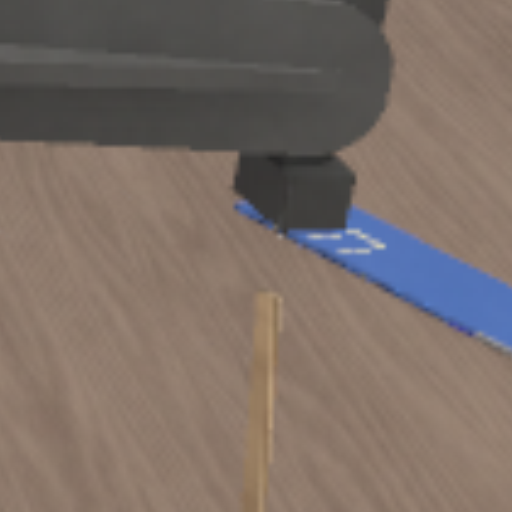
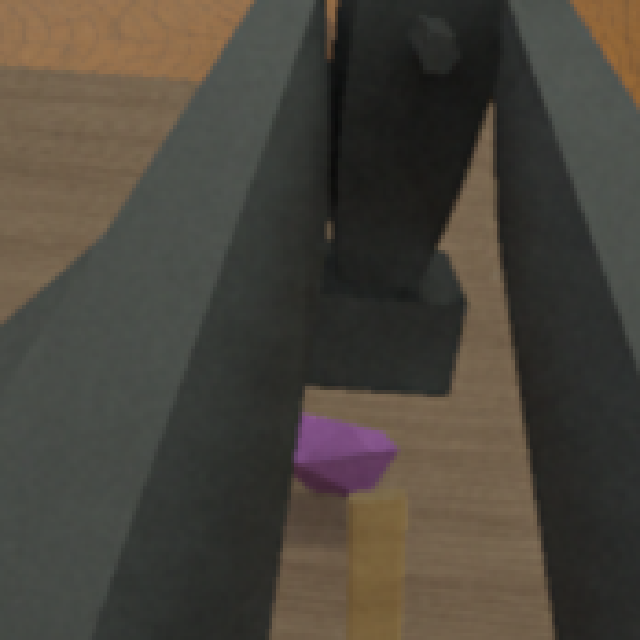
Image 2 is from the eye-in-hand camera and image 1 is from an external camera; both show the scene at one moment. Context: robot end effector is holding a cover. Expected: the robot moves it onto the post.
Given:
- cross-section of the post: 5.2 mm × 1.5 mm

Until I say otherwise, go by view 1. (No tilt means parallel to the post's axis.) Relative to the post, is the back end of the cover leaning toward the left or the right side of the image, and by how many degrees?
Toward the right side, 7 degrees
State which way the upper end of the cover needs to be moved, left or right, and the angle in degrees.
Left, 7 degrees
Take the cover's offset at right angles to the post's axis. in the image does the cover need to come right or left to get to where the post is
left
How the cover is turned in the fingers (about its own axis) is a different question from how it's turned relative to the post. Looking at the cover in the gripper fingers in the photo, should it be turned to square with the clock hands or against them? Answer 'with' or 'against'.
with
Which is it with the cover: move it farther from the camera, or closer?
Move it closer to the camera, 3.1 mm.
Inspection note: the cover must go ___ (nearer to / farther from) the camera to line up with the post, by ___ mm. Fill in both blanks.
Nearer to, 3.1 mm
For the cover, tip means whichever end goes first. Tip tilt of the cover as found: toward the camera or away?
As found, the tip is tilted 6° away from the camera.
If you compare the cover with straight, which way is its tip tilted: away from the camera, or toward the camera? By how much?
Away from the camera, 6 degrees
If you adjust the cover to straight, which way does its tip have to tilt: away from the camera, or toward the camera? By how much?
Toward the camera, 6 degrees
